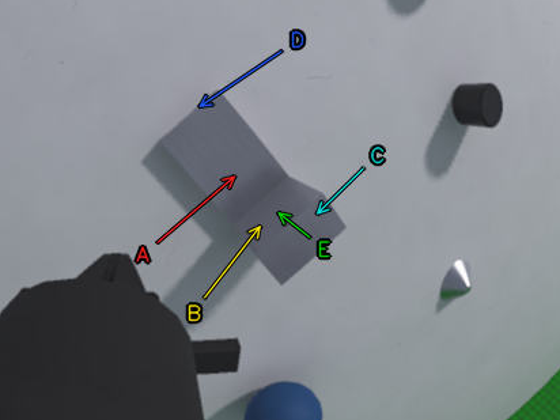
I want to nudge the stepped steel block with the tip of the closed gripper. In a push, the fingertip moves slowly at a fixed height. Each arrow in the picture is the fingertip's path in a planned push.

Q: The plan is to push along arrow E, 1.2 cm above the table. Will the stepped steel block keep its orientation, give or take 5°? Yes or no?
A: Yes
